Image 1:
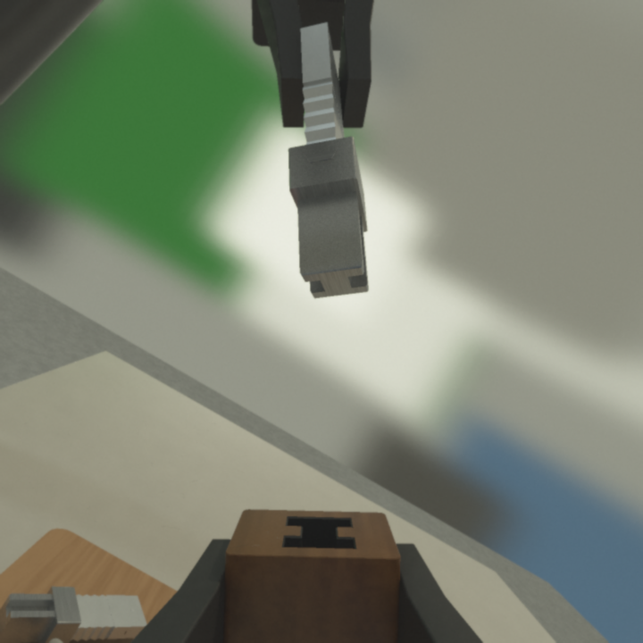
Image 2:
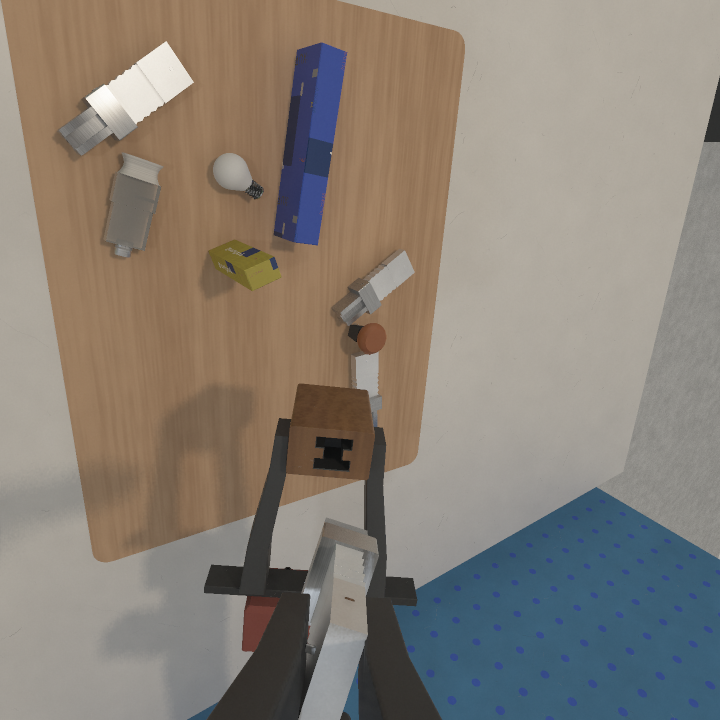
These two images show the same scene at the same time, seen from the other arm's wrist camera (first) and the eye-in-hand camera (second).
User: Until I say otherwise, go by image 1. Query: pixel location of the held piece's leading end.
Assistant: (336, 284)
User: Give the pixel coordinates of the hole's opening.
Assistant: (319, 531)
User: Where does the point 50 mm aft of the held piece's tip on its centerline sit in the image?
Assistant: (327, 148)
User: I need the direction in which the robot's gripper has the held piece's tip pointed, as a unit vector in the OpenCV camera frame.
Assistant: [0.05, 0.94, -0.35]
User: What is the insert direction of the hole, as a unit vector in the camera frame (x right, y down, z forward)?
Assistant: [-0.03, 1.00, -0.02]
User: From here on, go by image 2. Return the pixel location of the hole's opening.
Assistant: (332, 454)
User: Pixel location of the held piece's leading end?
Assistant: (339, 543)
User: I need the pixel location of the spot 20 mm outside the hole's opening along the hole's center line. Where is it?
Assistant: (332, 474)
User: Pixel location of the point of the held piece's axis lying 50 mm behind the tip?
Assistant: (336, 602)
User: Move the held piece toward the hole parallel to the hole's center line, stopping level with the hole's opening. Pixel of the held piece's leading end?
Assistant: (338, 453)
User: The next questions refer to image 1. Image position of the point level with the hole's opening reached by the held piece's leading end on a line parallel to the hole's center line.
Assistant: (329, 530)
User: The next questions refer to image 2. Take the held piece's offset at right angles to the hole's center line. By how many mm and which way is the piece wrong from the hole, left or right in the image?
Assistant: 3.2 mm right
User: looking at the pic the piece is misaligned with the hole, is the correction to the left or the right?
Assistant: to the left
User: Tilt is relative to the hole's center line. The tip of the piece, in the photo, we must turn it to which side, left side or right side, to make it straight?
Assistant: left
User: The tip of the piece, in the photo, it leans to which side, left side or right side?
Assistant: right
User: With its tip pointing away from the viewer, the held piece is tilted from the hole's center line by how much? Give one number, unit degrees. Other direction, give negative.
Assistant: 20
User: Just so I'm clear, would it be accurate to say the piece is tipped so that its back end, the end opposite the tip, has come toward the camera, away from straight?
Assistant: Yes
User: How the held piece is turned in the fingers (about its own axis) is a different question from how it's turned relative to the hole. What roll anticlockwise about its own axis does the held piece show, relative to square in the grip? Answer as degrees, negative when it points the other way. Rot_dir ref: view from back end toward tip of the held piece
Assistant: -14
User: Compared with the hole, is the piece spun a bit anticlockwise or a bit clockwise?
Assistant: clockwise
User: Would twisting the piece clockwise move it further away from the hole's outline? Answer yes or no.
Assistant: Yes
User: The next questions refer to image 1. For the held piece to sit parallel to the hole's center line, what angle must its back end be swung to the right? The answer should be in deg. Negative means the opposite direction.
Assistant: 4
